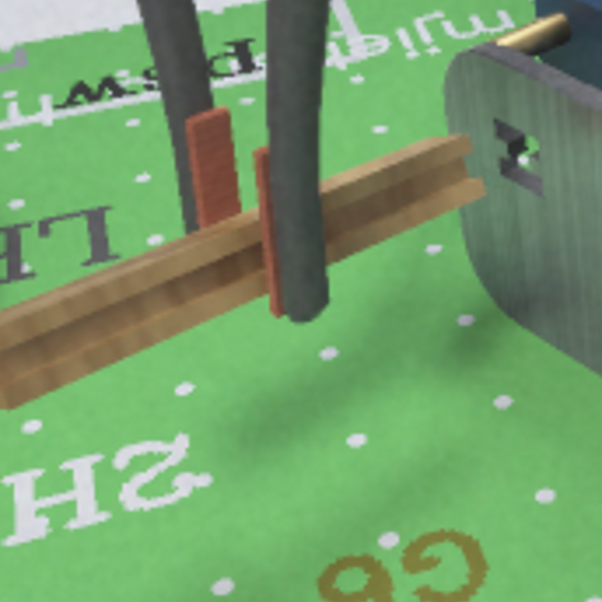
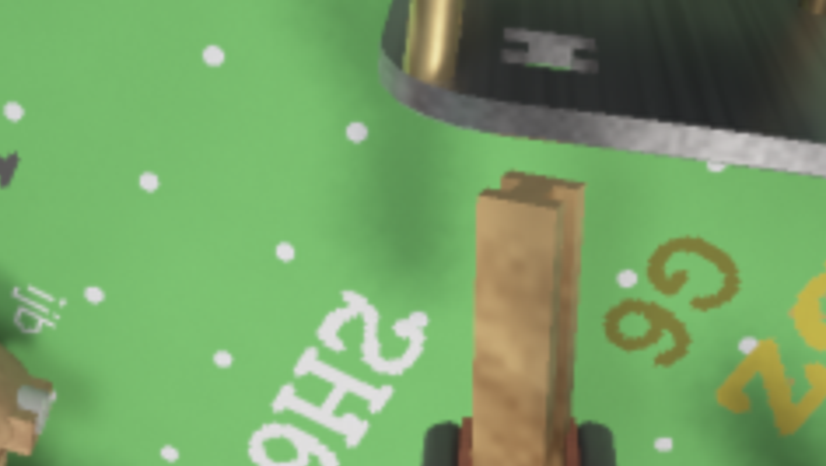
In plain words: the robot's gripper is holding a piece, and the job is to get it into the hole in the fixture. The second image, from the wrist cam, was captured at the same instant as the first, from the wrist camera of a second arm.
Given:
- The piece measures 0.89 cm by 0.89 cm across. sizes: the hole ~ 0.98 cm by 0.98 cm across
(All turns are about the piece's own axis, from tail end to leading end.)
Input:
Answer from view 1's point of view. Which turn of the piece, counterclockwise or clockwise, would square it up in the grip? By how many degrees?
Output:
22 degrees clockwise
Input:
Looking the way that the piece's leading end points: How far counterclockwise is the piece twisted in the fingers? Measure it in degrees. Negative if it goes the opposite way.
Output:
22
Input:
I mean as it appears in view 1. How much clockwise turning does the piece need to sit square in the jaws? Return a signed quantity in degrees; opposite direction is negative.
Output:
22
